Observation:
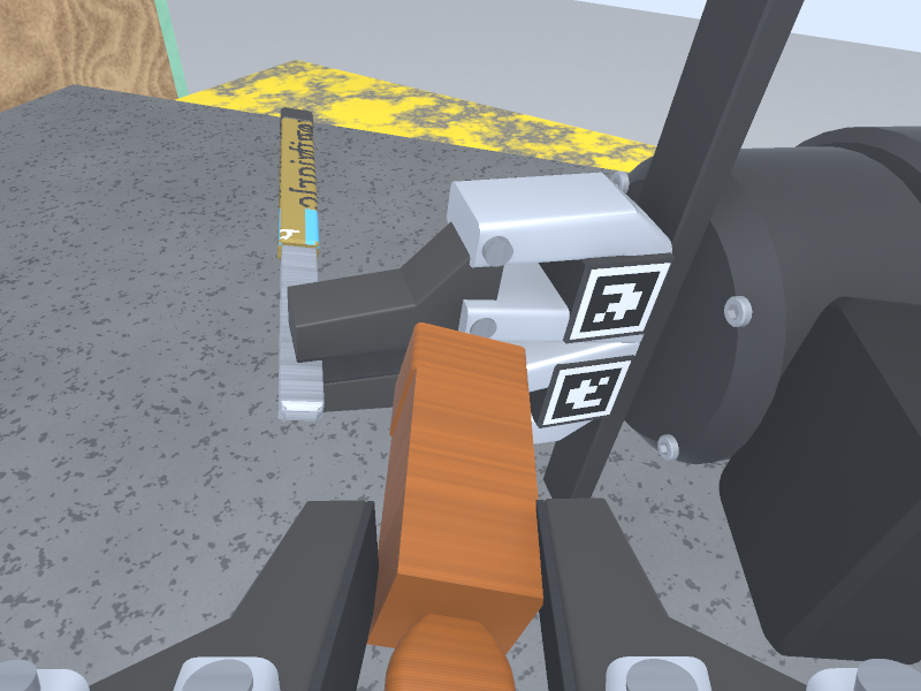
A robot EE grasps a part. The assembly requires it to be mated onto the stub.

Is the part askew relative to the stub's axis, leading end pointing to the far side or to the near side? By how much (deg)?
Far side, 2 degrees

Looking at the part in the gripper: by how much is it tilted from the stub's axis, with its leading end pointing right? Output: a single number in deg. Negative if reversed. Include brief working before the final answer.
Leading end at [458, 367]
30 mm back along its center line: [454, 550]
If it were straight, that would be at [507, 551]
The difference has a component of 52.7 px left
At about 8.94 px/mm, that's 52.7 / 8.94 = 5.9 mm
Its tail end leans asin(5.9 / 30) = 11° that way, so its leading end points right
=> +11

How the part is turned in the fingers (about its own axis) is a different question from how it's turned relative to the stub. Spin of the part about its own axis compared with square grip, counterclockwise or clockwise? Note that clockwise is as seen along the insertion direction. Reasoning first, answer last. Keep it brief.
Across its leading end, its midline runs from [404, 355] to [511, 379]
Square in the fingers, that would run from [403, 368] to [514, 366]
So it's rolled about 19° clockwise
=> Clockwise

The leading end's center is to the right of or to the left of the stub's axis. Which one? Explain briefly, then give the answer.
Leading end at [458, 367], stub at [301, 415]
Gap along the axis ≈ 3.3 mm
Pushed straight on, it lands at [454, 352]
Its miss has a component of 160.5 px right
Scale that way ≈ 6.75 px/mm
Offset = 160.5 / 6.75 = 23.8 mm
=> Right

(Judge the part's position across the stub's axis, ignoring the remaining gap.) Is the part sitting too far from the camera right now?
No

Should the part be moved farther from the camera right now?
Yes

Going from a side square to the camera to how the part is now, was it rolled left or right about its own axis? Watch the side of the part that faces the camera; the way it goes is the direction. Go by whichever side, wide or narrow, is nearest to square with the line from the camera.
Right
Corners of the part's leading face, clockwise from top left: [416, 319], [527, 346], [496, 410], [394, 388]
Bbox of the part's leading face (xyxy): [394, 319, 527, 410]
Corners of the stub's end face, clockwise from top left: [282, 407], [321, 409], [319, 423], [281, 422]
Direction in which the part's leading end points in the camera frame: [0.02, -0.65, 0.76]
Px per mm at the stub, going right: 6.8
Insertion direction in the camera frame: [-0.18, -0.66, 0.73]
